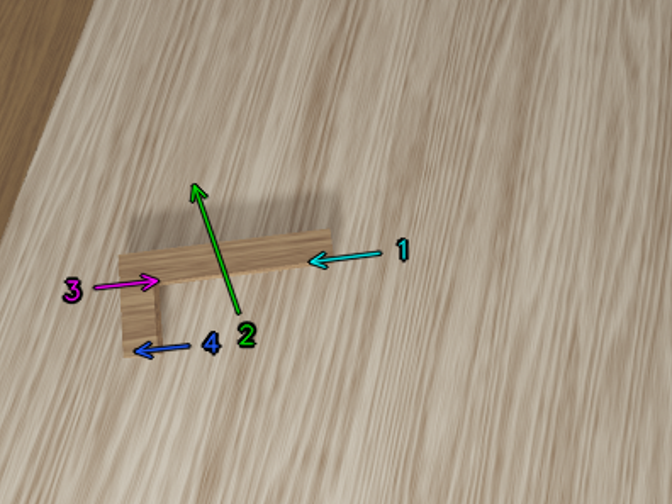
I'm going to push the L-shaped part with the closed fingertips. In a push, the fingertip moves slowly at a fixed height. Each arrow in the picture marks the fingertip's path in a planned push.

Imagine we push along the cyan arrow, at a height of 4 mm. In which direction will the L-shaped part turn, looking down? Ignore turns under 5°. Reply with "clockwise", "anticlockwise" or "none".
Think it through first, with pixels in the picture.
The push goes from [379, 253] to [311, 262].
In the picture, it goes mostly left.
The center of mass is at [207, 273].
The push's line passes through the center of mass.
Pushing left, through the center of mass, slides it with almost no turn.
Answer: none
